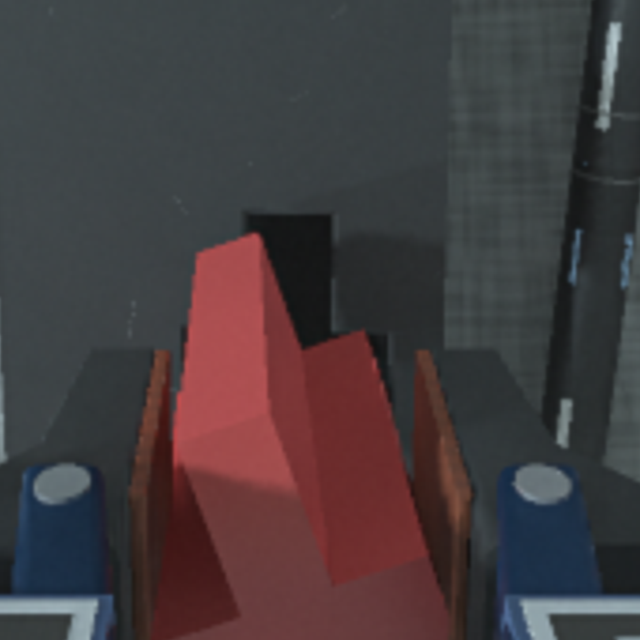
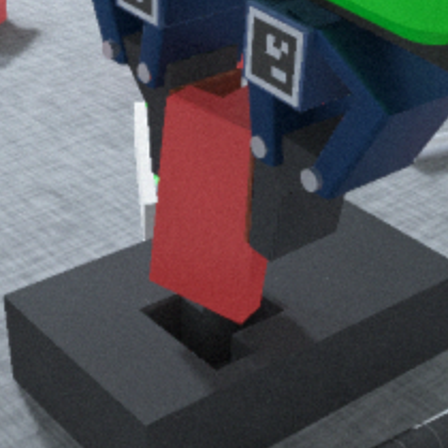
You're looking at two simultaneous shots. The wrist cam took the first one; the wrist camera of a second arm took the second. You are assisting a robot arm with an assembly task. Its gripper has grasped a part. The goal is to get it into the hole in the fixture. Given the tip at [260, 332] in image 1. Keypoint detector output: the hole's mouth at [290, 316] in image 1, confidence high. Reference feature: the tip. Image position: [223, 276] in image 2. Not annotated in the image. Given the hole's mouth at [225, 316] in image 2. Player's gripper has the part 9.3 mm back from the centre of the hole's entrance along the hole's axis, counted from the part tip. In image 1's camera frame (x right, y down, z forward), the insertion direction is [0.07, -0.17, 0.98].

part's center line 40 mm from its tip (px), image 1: [268, 500]
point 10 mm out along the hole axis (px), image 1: [286, 348]
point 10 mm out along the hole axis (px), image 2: [226, 283]
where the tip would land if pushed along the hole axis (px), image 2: [222, 307]
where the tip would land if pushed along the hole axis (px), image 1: [265, 303]

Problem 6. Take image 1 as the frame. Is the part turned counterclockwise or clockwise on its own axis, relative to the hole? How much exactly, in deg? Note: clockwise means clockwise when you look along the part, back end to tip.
counterclockwise, 19°

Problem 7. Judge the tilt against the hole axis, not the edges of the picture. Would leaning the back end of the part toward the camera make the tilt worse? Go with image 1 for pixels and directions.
Yes

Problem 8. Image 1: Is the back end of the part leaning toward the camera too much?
Yes

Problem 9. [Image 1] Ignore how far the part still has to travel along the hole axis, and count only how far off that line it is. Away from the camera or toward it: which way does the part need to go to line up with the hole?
away

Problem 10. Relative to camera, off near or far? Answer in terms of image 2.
Far

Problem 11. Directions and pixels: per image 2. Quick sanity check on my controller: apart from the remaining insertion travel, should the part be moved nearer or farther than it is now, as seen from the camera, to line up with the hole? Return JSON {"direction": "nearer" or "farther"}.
{"direction": "nearer"}

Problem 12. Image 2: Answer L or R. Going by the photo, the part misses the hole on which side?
L

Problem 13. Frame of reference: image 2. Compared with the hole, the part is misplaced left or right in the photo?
Left
